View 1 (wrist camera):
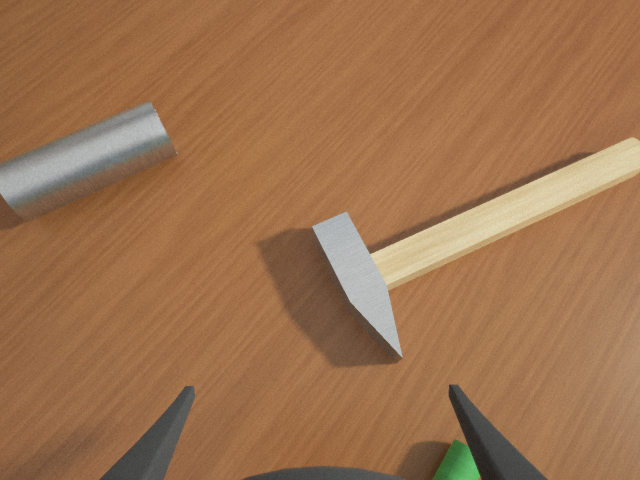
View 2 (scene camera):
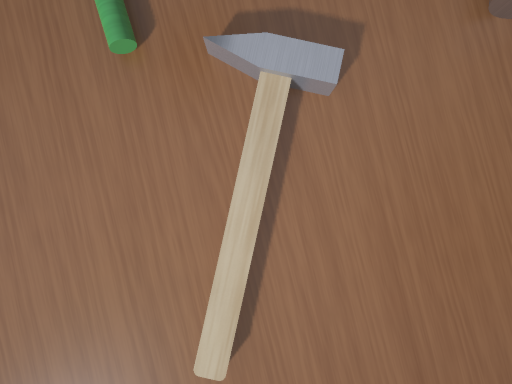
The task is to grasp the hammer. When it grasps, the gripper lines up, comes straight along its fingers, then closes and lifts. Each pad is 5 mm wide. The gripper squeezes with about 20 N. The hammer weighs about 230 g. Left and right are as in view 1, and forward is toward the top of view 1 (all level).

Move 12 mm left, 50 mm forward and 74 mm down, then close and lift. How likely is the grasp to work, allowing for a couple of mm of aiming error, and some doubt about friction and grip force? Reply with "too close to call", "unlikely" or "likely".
unlikely
